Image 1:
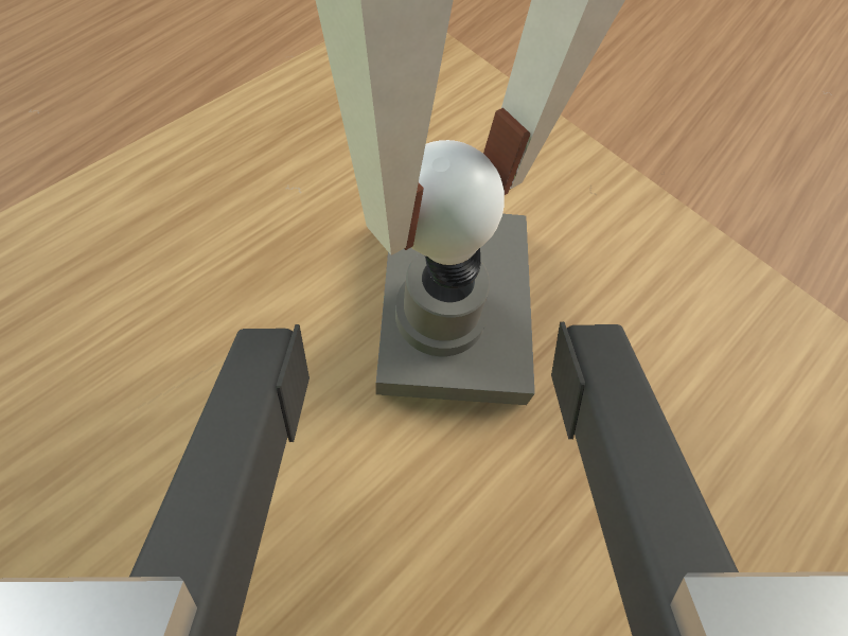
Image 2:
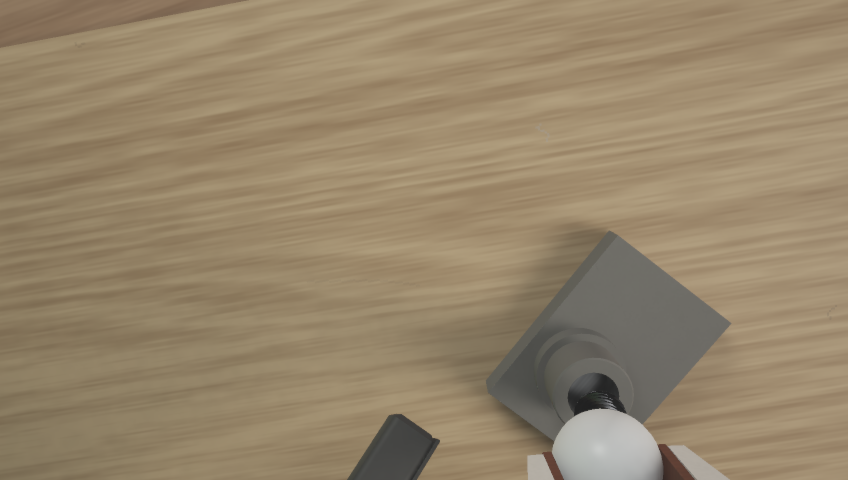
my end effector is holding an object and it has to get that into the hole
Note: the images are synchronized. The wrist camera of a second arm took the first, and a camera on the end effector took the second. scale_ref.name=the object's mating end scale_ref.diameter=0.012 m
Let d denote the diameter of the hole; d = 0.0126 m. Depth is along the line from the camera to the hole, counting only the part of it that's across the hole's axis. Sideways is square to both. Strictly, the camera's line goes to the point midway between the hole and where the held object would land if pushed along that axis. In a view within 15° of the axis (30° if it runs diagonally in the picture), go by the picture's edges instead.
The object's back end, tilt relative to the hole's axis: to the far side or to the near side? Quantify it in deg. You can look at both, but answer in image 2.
8° to the near side
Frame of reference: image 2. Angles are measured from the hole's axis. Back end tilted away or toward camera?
toward
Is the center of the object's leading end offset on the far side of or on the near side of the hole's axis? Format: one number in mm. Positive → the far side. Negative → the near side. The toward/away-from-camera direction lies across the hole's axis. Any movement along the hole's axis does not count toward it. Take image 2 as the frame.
0.8
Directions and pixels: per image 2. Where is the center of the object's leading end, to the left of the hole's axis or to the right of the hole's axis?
Left
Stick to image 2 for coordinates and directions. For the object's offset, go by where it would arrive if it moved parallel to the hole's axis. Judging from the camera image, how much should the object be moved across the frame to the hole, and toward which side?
0.7 mm toward the right
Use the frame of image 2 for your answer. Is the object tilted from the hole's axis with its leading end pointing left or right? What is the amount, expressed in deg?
9° right
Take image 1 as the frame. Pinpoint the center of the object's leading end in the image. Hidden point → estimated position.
[454, 266]
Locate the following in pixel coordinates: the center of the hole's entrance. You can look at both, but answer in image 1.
[448, 279]
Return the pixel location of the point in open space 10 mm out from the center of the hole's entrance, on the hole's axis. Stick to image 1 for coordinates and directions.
[453, 255]
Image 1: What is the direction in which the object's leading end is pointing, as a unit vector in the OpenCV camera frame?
[0.11, 0.38, 0.92]
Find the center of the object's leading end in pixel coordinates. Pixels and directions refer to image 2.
[599, 413]
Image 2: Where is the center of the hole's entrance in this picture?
[593, 397]
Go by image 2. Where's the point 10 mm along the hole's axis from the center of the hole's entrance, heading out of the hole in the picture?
[603, 414]
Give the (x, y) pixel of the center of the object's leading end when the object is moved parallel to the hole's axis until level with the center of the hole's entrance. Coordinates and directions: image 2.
[592, 401]
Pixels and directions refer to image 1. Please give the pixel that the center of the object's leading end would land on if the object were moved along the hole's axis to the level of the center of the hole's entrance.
[450, 282]
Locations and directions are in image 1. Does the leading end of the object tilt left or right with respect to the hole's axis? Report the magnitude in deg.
9° right
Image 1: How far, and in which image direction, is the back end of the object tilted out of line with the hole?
9° to the left
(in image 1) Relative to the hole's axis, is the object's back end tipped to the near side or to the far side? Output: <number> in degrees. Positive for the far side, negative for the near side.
-7
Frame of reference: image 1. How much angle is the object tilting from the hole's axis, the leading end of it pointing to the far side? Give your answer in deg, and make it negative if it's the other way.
7
